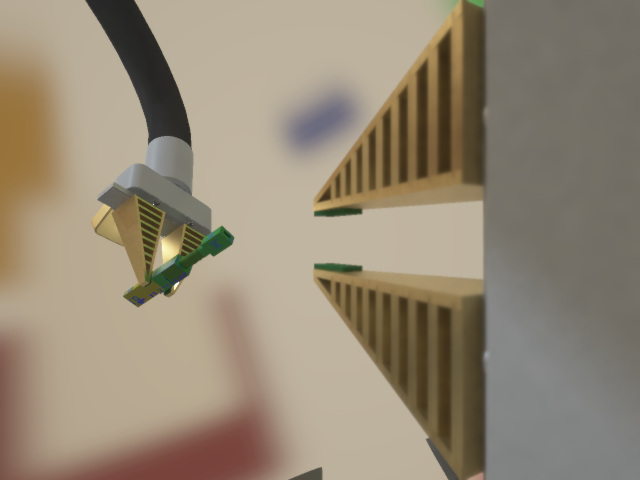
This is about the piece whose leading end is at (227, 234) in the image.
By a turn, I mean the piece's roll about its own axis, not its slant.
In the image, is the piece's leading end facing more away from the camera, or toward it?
toward
